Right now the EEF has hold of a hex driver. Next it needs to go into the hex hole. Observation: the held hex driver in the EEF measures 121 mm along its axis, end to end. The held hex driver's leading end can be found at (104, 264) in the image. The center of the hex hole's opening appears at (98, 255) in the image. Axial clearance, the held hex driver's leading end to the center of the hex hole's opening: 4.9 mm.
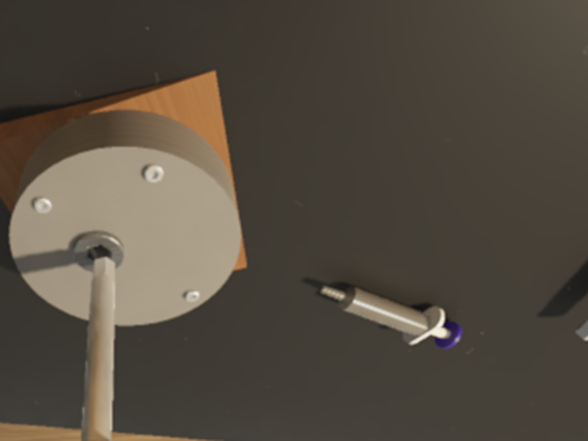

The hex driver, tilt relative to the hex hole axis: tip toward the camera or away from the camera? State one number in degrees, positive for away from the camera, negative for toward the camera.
0
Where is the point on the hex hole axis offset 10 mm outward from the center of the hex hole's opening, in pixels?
(97, 273)
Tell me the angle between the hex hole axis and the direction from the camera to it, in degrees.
43°
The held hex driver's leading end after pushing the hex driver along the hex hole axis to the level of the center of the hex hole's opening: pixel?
(104, 255)
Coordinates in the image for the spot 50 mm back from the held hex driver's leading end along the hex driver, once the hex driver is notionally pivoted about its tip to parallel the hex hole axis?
(98, 372)
